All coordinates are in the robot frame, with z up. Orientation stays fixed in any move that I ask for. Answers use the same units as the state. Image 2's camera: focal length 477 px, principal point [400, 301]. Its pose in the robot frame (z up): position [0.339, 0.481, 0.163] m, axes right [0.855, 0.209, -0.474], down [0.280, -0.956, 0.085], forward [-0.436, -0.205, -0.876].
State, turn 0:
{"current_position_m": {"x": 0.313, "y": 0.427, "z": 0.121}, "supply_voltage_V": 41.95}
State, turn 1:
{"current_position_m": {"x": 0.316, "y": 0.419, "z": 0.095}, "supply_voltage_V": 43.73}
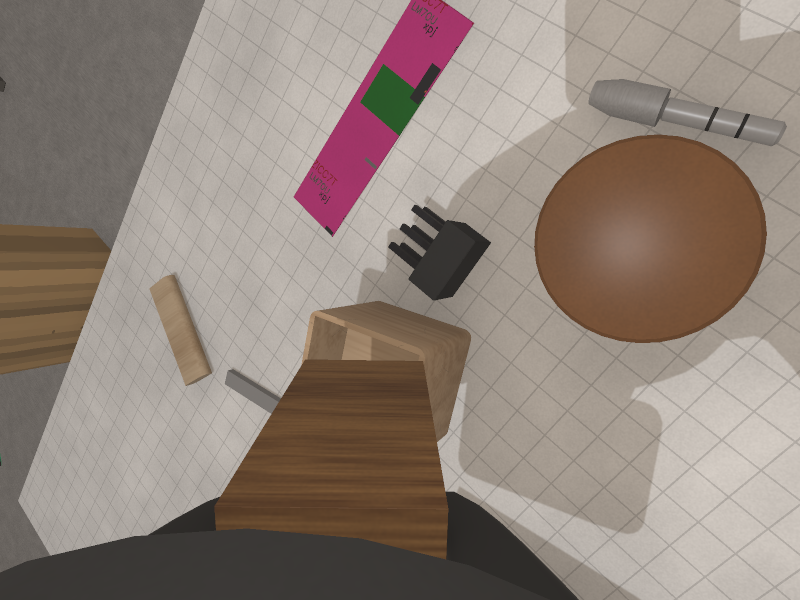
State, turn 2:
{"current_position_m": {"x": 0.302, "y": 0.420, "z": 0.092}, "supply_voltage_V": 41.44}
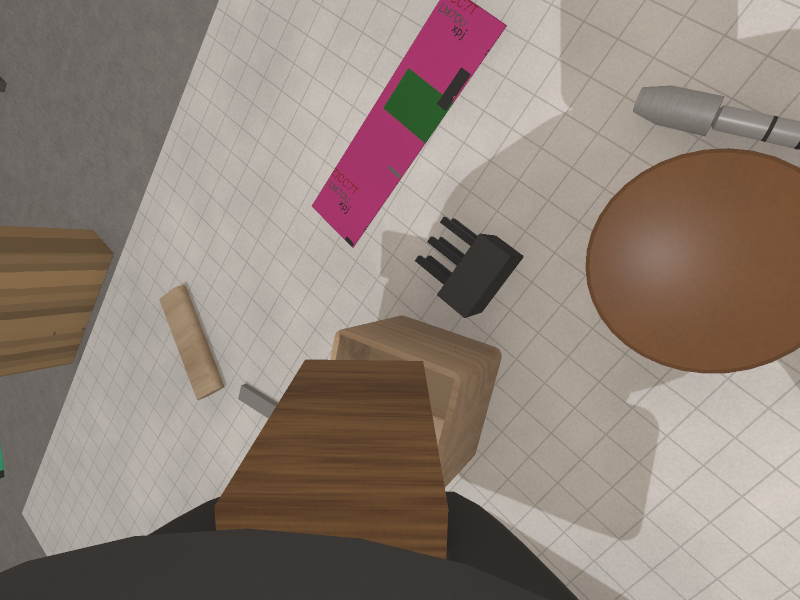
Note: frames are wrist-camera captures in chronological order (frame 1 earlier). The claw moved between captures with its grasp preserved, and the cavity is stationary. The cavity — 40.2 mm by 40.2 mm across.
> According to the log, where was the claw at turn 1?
{"x": 0.316, "y": 0.419, "z": 0.095}
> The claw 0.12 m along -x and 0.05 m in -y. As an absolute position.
{"x": 0.182, "y": 0.370, "z": 0.092}
